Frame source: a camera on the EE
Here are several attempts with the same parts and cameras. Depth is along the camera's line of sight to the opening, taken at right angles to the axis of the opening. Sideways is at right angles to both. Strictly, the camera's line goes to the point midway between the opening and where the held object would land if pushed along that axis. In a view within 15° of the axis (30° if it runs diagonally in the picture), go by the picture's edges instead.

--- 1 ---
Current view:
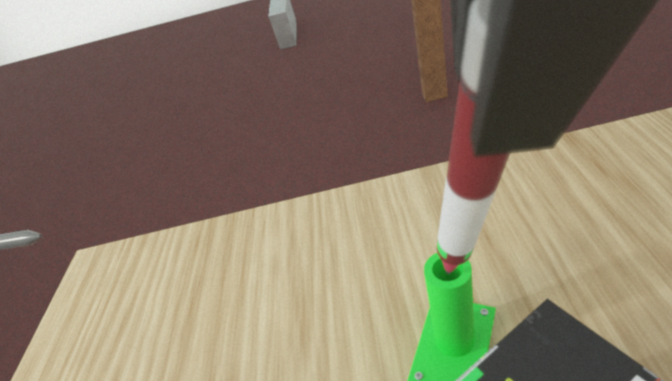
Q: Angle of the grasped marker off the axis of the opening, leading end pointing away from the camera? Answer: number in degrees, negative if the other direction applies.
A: 21
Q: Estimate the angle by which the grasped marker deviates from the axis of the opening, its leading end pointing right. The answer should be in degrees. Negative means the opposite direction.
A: -6
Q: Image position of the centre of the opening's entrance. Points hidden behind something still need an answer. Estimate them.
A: (447, 268)
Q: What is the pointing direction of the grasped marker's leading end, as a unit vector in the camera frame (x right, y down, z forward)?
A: [0.10, 0.42, 0.90]

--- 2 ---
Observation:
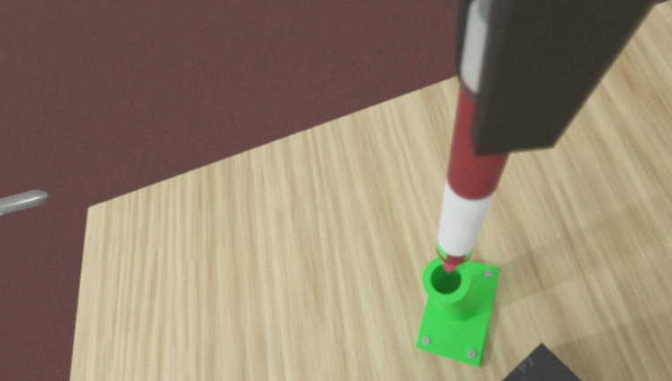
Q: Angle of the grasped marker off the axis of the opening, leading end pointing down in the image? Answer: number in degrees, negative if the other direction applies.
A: 3
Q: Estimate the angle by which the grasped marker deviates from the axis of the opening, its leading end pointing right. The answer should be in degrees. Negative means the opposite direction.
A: -11
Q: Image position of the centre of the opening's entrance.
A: (445, 279)
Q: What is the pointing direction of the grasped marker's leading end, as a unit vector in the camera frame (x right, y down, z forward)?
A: [0.10, 0.42, 0.90]

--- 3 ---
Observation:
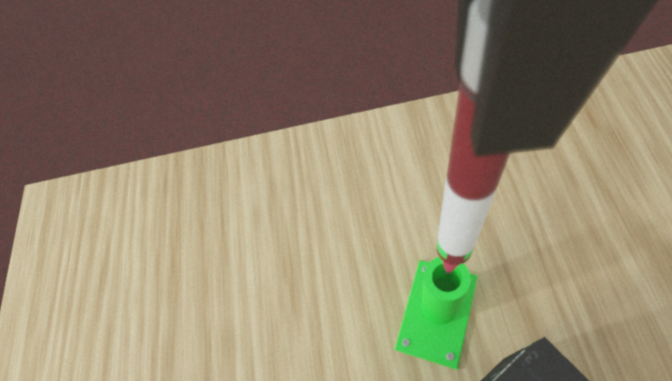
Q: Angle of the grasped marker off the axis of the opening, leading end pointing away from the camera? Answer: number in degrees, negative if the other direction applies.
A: 0
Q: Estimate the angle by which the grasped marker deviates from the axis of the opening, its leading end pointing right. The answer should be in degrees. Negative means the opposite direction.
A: 0
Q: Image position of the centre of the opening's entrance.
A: (446, 277)
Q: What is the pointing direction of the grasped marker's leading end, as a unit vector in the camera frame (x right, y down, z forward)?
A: [0.10, 0.42, 0.90]

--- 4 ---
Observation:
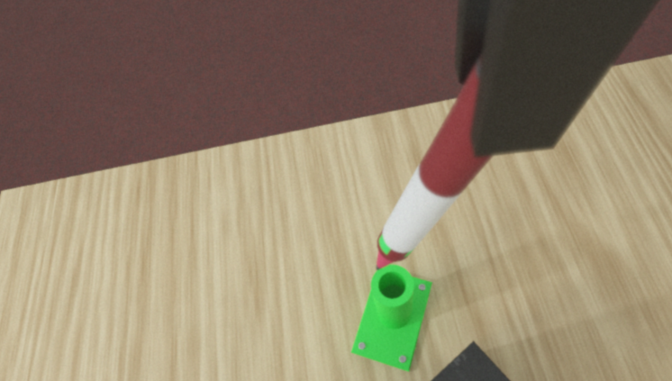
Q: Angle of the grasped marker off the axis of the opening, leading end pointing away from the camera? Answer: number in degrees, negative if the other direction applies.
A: 3
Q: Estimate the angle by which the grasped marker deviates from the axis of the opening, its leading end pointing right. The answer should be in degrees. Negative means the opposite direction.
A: -14
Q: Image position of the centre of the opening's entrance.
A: (392, 285)
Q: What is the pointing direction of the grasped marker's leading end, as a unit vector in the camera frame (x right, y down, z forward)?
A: [-0.17, 0.41, 0.89]

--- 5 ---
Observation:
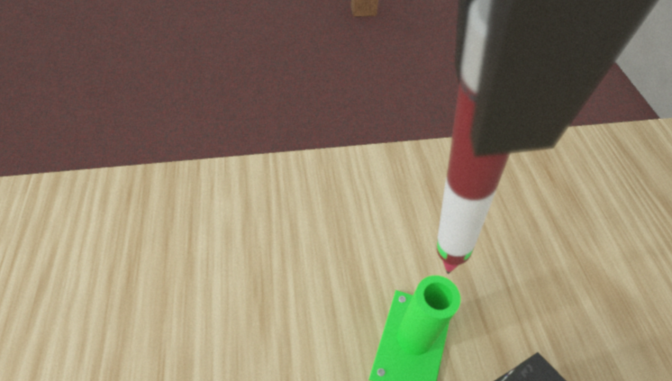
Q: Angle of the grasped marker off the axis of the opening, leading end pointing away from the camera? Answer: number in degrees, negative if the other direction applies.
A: 13
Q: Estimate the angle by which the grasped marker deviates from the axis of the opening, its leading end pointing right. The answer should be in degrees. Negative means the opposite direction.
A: 4
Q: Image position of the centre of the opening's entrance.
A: (438, 296)
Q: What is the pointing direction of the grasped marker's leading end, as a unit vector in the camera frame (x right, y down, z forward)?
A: [0.10, 0.42, 0.90]

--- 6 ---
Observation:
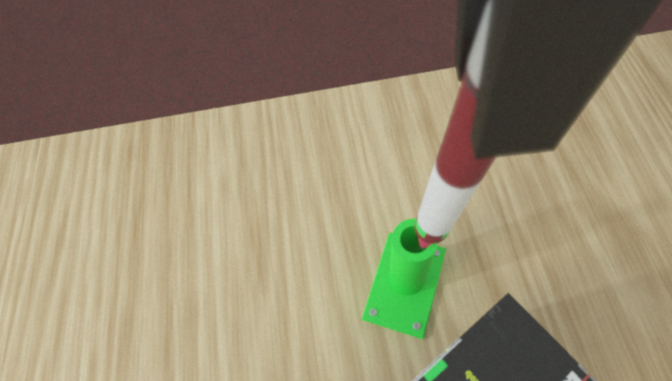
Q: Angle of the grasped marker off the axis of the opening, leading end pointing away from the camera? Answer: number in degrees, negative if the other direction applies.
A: 5
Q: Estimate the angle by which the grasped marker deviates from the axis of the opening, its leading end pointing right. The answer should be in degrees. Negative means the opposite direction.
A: -3
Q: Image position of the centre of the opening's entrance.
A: (414, 239)
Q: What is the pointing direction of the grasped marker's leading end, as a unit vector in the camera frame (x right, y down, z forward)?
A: [0.01, 0.34, 0.94]

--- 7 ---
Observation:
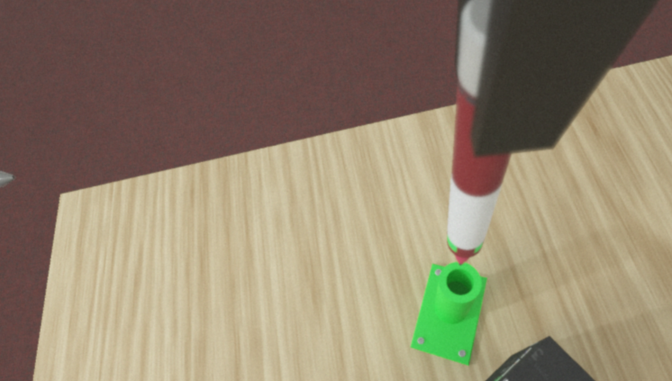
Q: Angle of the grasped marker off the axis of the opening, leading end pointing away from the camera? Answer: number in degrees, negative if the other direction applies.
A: 2
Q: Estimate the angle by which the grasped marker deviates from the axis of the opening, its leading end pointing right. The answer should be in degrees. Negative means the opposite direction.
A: 1
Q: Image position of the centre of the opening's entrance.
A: (459, 281)
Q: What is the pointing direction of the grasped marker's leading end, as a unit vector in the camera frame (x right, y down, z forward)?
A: [0.15, 0.39, 0.91]
